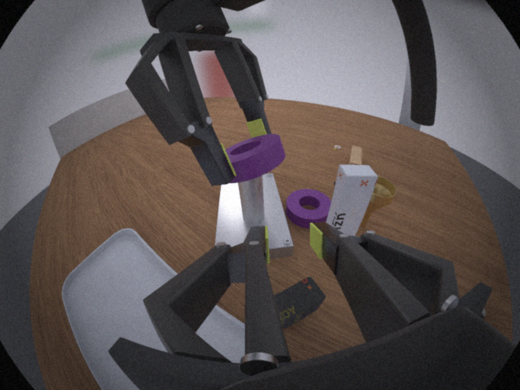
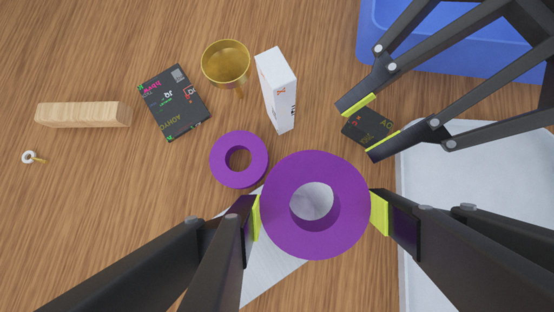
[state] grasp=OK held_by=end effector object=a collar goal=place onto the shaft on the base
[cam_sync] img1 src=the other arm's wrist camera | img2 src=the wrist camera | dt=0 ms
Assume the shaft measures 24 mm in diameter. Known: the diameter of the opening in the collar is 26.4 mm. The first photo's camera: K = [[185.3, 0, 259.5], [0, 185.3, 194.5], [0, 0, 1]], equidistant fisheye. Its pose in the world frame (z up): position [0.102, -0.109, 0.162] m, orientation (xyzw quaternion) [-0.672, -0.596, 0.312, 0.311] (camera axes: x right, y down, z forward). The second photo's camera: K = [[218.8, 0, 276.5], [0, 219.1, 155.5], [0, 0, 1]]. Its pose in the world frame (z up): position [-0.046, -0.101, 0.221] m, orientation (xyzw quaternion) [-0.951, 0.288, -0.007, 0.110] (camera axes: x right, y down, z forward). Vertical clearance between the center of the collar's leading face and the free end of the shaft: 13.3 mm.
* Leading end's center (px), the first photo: (251, 164)
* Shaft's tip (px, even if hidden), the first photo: (249, 171)
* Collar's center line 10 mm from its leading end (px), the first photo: (247, 153)
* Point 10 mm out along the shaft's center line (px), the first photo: (248, 162)
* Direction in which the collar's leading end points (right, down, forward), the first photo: [0.33, 0.81, 0.48]
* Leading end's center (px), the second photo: (310, 198)
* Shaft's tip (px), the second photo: (295, 213)
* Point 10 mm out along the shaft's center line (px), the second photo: (296, 214)
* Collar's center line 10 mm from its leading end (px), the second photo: (313, 203)
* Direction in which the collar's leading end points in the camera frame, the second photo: [0.02, -0.09, 1.00]
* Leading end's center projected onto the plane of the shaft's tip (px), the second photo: (308, 199)
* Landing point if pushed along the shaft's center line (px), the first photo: (253, 178)
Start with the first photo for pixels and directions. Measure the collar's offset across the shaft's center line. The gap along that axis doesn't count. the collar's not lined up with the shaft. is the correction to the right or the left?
to the left
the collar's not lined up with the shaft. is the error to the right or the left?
to the right
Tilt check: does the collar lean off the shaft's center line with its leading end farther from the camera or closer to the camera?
Closer
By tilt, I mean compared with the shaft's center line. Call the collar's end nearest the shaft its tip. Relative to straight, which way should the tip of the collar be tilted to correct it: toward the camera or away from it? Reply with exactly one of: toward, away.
away
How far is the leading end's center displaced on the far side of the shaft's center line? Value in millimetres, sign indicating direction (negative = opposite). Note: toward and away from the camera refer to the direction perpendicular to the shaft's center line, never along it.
-12.0
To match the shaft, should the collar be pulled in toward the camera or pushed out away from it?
Pushed out
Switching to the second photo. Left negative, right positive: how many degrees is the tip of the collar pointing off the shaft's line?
-1.6°
